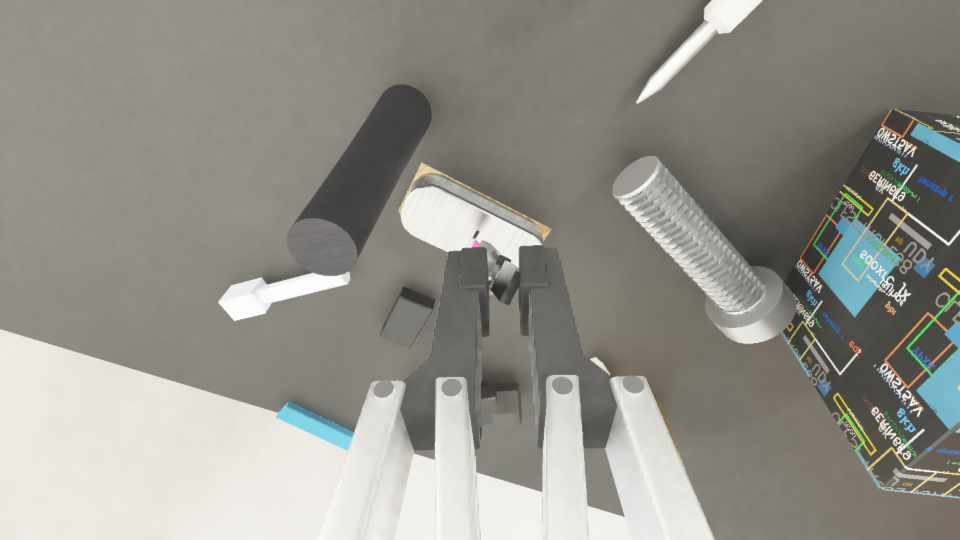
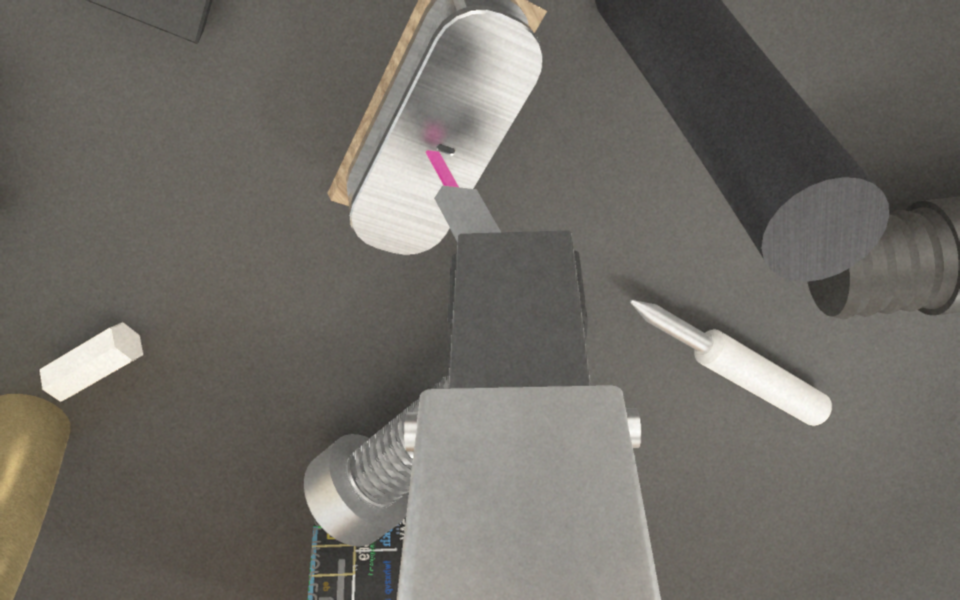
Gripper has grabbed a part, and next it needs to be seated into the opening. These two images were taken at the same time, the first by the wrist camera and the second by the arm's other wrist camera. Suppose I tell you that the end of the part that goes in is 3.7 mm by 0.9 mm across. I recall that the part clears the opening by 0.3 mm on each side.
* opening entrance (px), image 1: (476, 235)
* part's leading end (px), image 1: (474, 244)
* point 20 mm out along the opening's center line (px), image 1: (474, 261)
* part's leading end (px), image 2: (432, 152)
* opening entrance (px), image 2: (446, 149)
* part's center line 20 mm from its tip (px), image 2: (471, 222)
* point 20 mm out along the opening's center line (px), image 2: (461, 204)
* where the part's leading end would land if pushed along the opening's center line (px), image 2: (431, 147)
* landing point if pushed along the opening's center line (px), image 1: (474, 241)

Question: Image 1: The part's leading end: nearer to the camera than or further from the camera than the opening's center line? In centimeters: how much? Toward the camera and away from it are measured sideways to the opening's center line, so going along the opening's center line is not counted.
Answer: further, 0.3 cm

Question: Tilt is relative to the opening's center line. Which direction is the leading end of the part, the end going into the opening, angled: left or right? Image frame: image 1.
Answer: left

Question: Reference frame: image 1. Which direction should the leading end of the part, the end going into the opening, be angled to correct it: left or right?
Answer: right

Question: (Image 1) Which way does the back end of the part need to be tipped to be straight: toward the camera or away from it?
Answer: The back end needs to be tipped away from the camera.

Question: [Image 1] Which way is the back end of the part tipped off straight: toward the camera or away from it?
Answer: The back end is tipped toward the camera.

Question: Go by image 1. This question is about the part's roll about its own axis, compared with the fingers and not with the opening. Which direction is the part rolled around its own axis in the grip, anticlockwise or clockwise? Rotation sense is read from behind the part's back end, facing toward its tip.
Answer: clockwise
